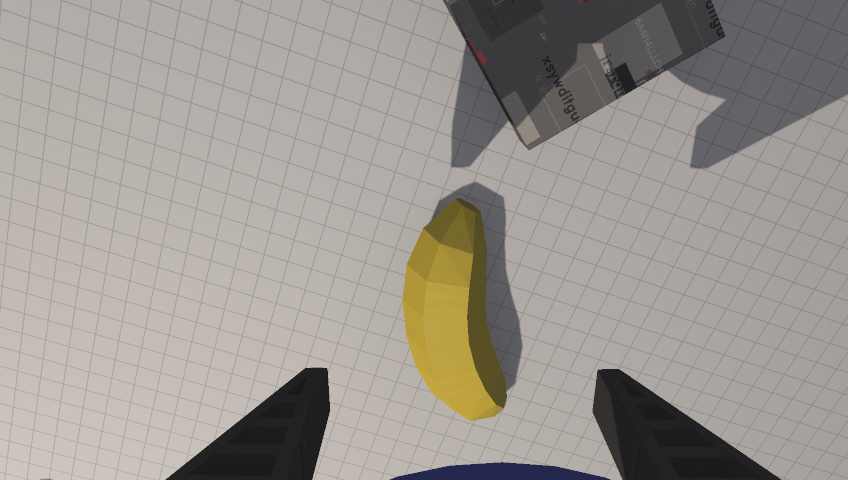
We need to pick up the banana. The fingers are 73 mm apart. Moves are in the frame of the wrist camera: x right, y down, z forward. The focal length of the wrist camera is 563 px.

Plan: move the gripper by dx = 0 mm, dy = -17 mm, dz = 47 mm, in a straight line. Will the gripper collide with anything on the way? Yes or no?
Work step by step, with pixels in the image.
Path of the gripper's tip: (461, 389) to (453, 307)
Height above the table: 74 mm to 24 mm
Nothing is in the way.
Answer: No

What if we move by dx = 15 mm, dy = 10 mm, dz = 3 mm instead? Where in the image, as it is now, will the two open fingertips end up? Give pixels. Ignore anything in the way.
(382, 421) and (643, 423)

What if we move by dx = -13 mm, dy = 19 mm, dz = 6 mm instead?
(286, 450) and (541, 452)

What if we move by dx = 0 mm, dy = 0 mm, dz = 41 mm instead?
(349, 357) and (558, 358)

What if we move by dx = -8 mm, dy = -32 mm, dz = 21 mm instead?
(315, 267) and (549, 268)
